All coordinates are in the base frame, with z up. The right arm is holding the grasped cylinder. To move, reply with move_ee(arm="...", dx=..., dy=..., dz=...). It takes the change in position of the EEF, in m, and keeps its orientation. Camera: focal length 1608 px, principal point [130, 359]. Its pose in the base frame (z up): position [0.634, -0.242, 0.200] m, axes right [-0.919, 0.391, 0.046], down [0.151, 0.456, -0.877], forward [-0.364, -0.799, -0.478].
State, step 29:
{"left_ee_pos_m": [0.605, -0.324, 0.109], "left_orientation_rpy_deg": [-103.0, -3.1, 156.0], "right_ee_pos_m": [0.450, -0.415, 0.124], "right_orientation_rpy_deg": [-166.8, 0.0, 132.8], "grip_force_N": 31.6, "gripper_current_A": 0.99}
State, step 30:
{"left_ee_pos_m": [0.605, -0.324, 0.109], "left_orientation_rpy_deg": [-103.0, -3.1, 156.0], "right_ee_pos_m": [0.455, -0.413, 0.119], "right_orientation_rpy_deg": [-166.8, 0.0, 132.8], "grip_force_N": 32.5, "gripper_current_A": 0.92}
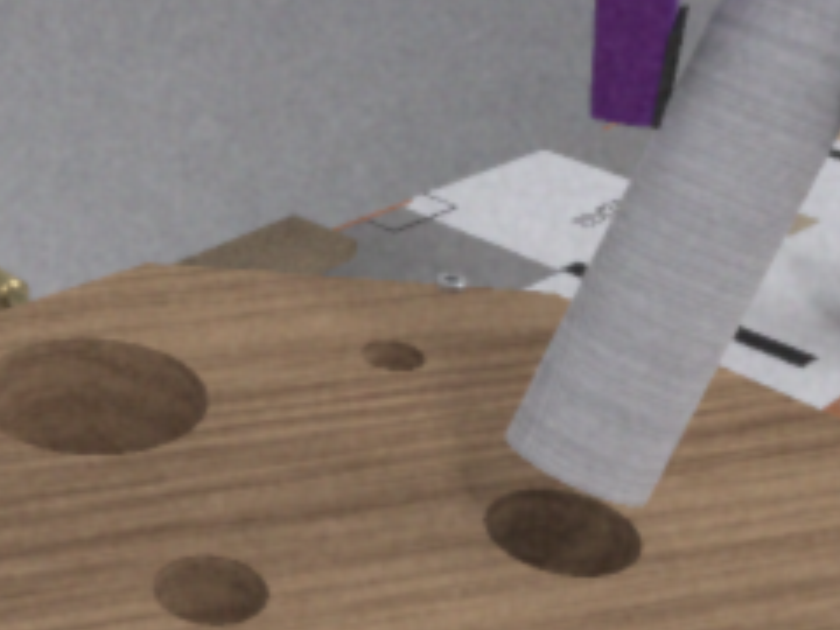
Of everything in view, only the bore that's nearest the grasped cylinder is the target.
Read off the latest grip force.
32.5 N
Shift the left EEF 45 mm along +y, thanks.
move_ee(arm="left", dx=0.000, dy=0.045, dz=0.000)
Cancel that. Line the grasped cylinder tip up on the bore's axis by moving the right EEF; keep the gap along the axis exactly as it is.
move_ee(arm="right", dx=0.000, dy=0.000, dz=0.000)
